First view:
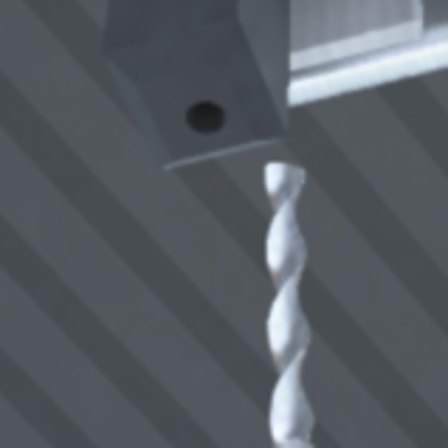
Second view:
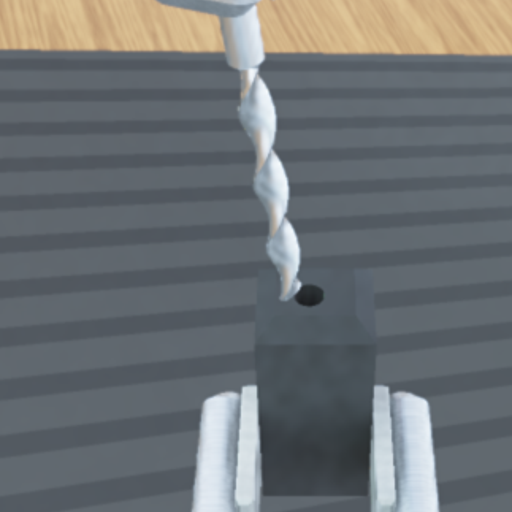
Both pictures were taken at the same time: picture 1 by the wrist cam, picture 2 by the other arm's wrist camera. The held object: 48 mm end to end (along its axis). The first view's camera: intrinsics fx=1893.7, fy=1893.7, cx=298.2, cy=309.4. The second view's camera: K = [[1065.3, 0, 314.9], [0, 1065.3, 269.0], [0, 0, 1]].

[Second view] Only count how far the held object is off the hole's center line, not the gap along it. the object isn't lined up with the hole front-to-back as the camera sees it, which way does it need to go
back, away from the camera
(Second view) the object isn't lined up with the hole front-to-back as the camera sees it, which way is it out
forward, toward the camera
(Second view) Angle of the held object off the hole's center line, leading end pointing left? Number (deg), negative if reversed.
-7
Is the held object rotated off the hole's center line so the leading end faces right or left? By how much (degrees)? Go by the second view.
right, 7 degrees
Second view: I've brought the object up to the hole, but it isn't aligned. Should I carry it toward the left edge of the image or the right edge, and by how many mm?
The right edge, 1.9 mm
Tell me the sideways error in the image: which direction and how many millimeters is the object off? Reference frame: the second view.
Left, 1.9 mm
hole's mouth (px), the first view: x=206, y=117
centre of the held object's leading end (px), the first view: x=285, y=170
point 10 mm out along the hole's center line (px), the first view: x=201, y=199
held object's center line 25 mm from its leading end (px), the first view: x=292, y=431
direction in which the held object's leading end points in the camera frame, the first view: [-0.03, -0.79, 0.62]
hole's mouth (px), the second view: x=309, y=295
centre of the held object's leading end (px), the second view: x=290, y=291
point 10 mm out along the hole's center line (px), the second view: x=308, y=225
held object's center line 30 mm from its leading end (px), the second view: x=239, y=23
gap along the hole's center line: 6.7 mm
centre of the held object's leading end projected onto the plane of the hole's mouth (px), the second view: x=291, y=337
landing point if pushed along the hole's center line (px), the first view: x=285, y=116
